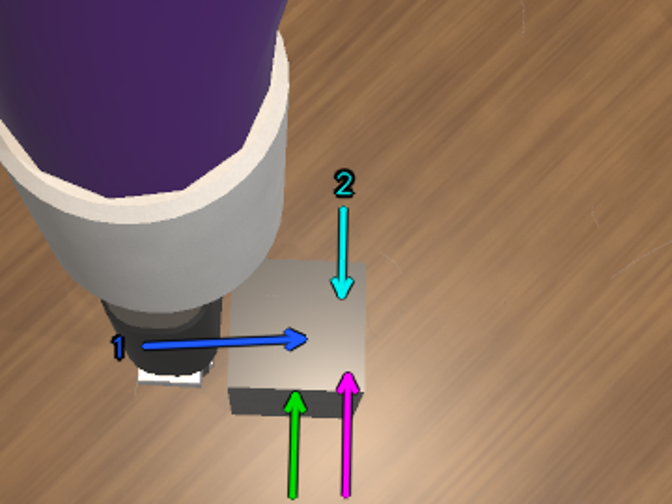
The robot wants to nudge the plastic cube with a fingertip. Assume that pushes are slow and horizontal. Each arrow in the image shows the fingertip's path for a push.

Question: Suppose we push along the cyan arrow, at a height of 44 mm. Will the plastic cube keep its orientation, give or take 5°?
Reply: No

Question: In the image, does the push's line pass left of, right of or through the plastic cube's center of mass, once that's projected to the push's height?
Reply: Right of it

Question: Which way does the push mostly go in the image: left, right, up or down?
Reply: down

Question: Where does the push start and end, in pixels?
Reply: From (343, 209) to (341, 295)
